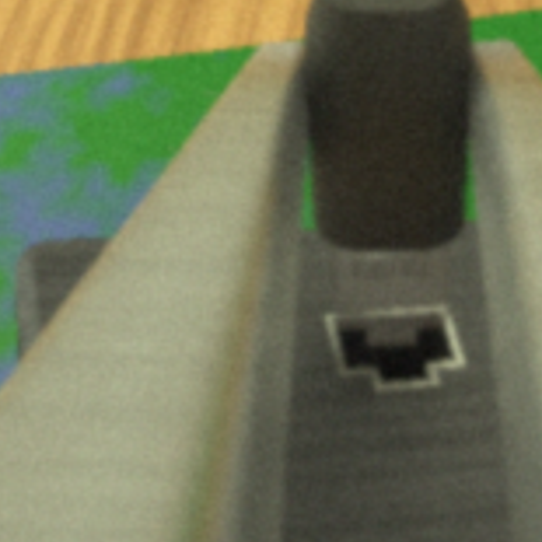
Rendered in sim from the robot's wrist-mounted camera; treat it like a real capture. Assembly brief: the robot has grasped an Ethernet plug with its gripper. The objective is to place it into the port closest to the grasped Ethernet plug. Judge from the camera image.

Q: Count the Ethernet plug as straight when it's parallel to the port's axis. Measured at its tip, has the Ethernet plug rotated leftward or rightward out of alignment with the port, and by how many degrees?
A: Rightward, 8°
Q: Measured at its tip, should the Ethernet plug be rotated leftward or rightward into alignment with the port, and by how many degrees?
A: Leftward, 8°
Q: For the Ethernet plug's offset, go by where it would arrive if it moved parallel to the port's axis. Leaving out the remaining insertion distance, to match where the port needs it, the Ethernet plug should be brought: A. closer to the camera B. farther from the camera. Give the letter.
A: A
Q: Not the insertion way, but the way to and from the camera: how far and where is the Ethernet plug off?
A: 3 mm too far from the camera
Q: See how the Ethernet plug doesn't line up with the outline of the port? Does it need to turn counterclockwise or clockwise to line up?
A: counterclockwise
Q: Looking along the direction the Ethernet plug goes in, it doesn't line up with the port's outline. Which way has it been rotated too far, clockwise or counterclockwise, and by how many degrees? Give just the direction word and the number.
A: clockwise 12
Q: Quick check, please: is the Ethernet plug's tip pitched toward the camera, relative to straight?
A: No
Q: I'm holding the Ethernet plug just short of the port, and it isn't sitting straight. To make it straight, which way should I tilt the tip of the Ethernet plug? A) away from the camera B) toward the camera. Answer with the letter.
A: B
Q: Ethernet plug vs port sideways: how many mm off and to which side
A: 1 mm, left
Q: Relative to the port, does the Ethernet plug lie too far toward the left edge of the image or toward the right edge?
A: It lies too far toward the left edge.
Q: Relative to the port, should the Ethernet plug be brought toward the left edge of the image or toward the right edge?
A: It should be brought toward the right edge.
